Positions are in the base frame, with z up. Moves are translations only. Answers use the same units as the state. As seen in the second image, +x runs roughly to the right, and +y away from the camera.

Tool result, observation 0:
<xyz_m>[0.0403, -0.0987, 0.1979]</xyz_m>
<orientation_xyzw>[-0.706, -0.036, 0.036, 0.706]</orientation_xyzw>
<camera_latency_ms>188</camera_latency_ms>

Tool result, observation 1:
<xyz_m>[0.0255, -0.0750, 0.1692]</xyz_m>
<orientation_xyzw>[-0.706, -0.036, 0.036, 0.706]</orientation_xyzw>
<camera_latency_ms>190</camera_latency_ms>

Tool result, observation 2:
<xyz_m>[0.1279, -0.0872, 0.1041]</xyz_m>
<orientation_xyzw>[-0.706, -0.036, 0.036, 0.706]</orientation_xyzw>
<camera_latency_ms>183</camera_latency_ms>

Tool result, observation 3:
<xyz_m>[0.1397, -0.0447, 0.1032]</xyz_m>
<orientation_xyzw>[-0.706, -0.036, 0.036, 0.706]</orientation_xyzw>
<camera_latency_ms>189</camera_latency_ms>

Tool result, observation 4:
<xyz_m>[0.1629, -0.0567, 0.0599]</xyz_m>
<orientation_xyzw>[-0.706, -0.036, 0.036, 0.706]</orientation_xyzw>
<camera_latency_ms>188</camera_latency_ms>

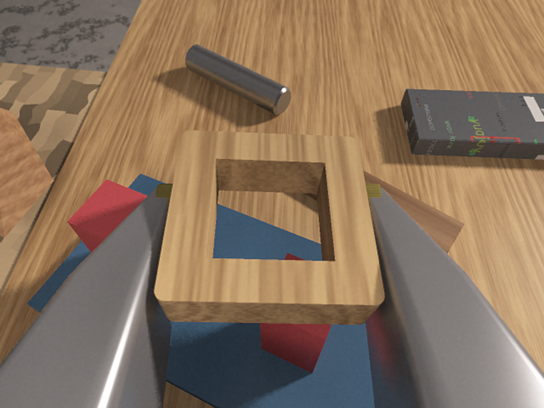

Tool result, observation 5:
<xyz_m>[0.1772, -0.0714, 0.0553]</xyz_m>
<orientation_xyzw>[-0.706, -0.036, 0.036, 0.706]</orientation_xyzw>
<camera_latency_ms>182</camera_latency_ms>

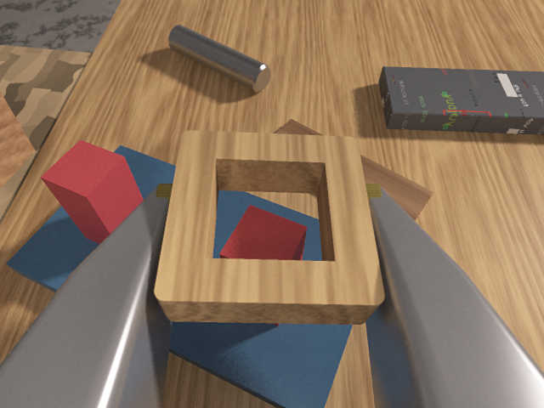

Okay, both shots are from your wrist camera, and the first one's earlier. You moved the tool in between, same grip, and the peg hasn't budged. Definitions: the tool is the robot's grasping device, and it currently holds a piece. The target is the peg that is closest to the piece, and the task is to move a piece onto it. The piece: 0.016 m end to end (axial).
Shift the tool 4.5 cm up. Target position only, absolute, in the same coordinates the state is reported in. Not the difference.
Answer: [0.1772, -0.0714, 0.1003]

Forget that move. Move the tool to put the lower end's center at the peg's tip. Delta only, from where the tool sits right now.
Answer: [-0.0011, 0.0000, -0.0034]

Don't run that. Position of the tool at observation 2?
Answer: [0.1279, -0.0872, 0.1041]
